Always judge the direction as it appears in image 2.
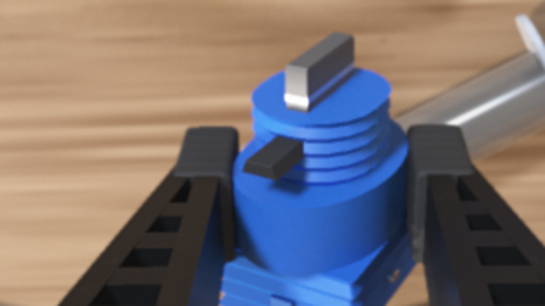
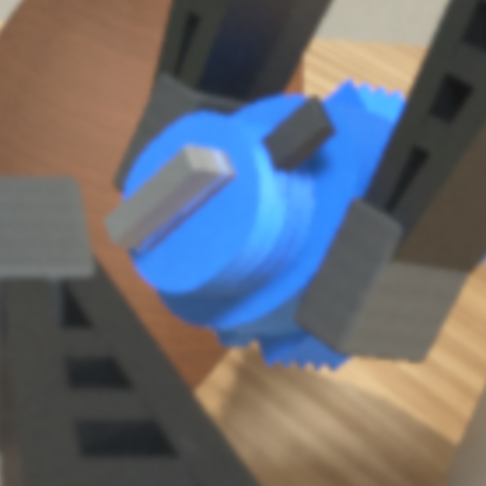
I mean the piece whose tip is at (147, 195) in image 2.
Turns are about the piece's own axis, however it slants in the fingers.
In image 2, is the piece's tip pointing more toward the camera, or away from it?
Toward
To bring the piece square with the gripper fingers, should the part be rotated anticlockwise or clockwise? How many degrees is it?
Anticlockwise, 28°
